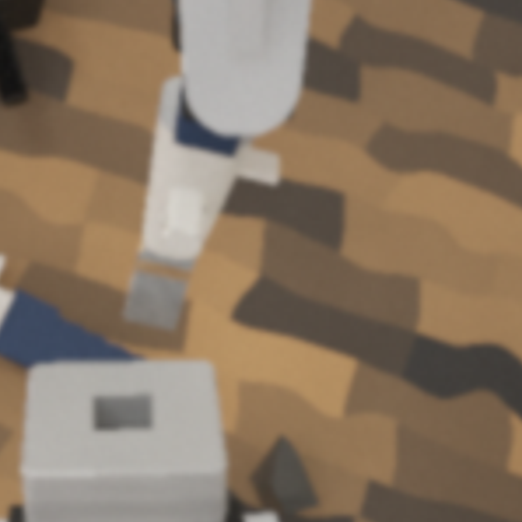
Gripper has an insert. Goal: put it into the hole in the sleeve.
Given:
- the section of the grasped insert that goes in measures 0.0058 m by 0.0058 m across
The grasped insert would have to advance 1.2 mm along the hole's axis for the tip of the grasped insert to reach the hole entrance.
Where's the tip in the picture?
(150, 310)

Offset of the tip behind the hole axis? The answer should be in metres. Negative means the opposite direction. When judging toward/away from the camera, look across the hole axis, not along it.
+0.0184

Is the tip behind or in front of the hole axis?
behind

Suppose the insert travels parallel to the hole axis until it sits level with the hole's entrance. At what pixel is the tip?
(150, 320)

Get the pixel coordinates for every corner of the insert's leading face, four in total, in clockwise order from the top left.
(128, 290), (177, 301), (173, 331), (123, 320)

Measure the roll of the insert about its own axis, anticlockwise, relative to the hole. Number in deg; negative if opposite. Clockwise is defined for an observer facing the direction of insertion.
-6

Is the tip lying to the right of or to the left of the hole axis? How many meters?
0.0031 m right

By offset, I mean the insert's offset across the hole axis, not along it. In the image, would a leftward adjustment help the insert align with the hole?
Yes

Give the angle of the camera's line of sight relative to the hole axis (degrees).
55

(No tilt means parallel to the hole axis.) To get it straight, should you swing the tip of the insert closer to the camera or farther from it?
closer

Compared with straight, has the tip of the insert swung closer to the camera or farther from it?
farther

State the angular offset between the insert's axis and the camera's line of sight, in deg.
54

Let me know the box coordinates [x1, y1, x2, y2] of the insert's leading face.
[123, 290, 177, 331]

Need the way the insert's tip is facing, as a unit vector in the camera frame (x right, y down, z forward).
[-0.26, 0.72, 0.64]
